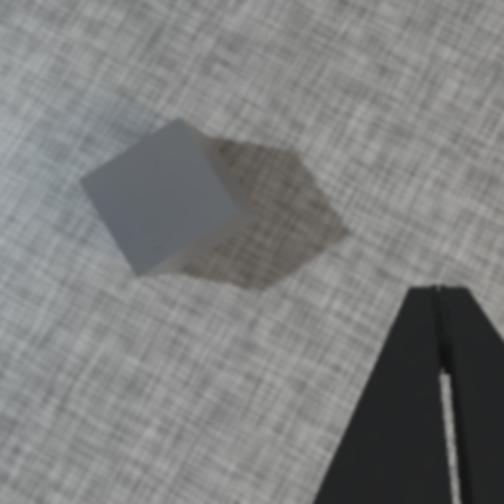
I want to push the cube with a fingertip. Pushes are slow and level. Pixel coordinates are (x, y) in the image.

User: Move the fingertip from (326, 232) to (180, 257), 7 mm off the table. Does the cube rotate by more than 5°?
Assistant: Yes
